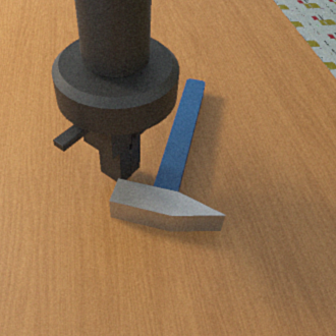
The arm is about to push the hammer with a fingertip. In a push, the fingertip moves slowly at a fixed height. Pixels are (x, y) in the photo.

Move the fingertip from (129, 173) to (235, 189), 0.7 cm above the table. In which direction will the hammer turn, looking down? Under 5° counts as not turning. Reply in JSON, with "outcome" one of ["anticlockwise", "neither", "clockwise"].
{"outcome": "clockwise"}
